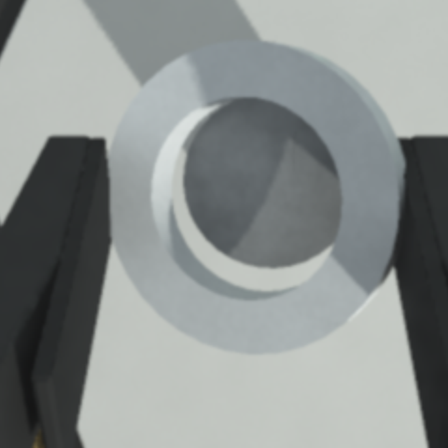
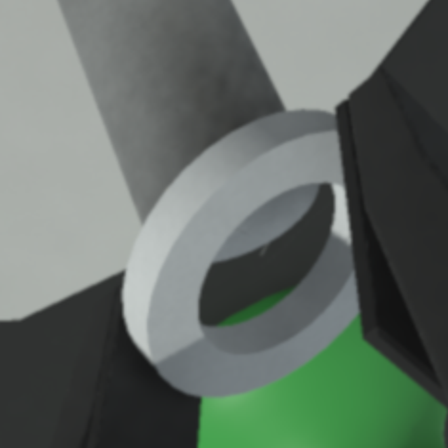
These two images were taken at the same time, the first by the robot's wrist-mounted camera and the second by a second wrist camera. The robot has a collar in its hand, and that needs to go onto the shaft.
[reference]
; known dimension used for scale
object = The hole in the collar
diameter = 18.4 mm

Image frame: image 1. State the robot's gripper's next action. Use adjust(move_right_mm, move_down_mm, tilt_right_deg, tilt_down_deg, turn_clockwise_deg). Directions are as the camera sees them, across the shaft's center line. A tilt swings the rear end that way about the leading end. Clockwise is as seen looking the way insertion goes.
adjust(1.2, -0.9, 21, -2, 0)
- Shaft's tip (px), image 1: [271, 180]
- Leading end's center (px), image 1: [260, 194]
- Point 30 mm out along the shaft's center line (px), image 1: [281, 210]
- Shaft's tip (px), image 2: [234, 210]
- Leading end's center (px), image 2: [257, 245]
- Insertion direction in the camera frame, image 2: [-0.36, -0.79, 0.50]
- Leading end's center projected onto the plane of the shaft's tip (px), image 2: [237, 201]
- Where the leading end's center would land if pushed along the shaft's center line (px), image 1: [259, 189]
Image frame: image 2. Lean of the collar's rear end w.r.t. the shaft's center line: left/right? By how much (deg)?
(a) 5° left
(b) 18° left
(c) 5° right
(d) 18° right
d
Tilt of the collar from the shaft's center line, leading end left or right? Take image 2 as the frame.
Left
